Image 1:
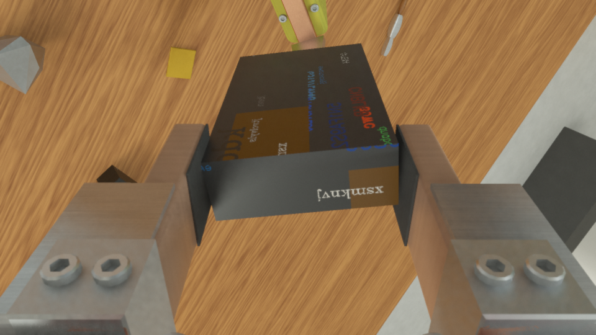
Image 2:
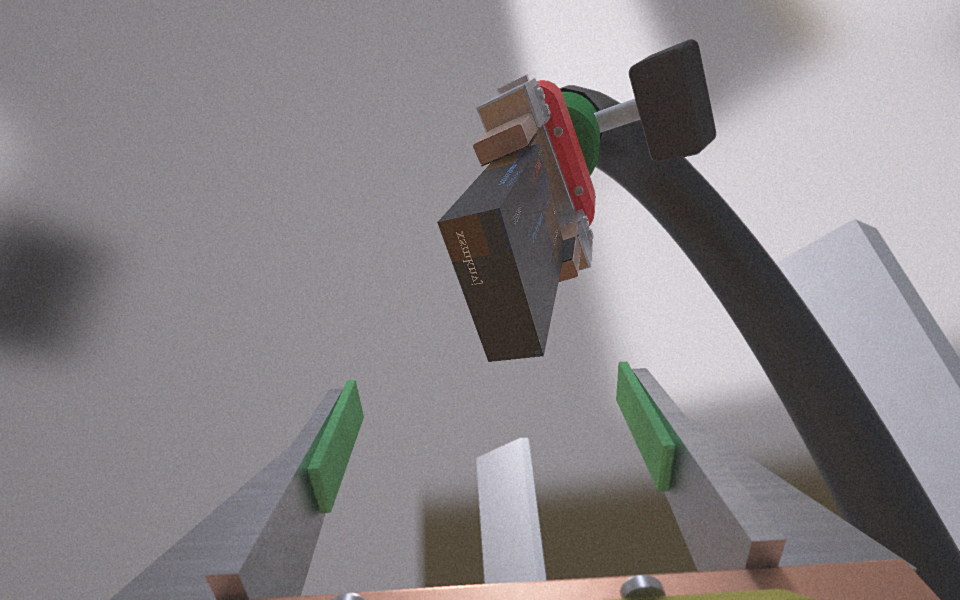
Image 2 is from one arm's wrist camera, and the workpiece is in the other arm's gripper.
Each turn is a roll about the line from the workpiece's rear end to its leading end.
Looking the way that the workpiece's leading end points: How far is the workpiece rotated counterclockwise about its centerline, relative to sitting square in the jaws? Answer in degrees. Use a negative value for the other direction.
7

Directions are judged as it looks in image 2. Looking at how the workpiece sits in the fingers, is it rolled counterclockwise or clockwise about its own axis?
clockwise
